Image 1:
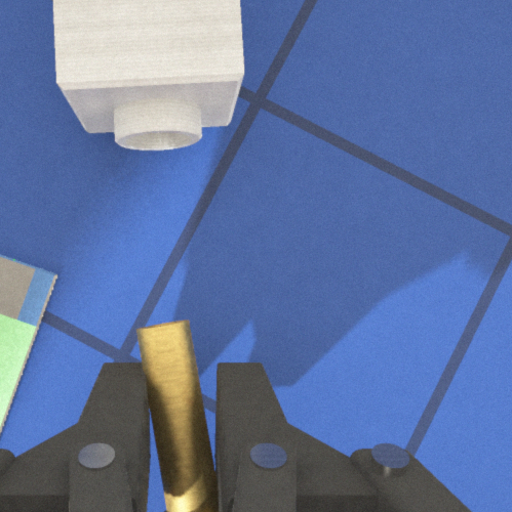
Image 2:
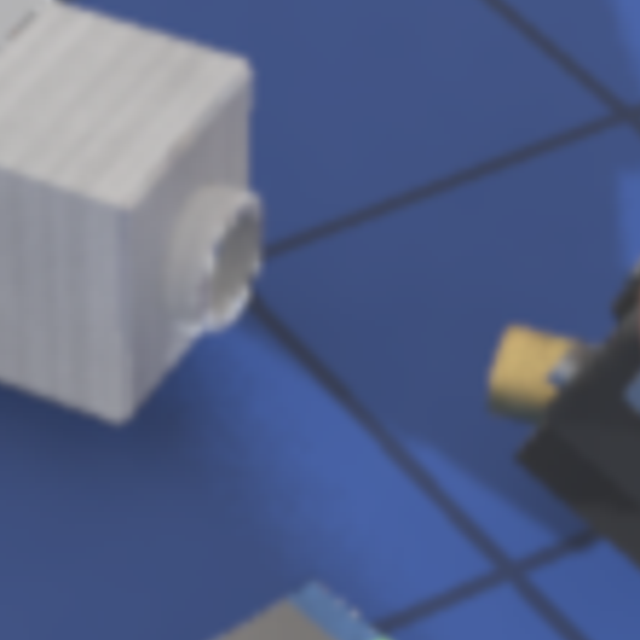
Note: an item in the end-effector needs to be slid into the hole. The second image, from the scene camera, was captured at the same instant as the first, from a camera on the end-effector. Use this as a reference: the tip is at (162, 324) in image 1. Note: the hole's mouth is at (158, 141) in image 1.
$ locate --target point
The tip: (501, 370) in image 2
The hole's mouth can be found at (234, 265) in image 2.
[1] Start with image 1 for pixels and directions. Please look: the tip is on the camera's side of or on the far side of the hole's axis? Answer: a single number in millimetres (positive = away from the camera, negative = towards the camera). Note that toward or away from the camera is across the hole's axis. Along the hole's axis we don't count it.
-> 1.0
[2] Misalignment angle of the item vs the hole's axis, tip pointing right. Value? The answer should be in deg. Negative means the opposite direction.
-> -7
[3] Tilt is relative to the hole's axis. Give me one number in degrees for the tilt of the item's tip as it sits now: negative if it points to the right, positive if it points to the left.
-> +7°
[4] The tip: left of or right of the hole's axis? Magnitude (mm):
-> Left, 0.9 mm
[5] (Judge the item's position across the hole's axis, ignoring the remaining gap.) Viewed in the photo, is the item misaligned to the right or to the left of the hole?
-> Left
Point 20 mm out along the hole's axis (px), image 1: (165, 263)
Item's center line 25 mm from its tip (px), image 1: (189, 480)
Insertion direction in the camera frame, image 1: [-0.05, -1.00, 0.07]
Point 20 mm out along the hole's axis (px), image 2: (414, 326)
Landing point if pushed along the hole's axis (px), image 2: (230, 278)
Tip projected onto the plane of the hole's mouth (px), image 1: (152, 142)
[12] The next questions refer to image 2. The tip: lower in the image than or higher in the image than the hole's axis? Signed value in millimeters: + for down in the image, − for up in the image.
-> 1.3
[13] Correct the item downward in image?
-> No
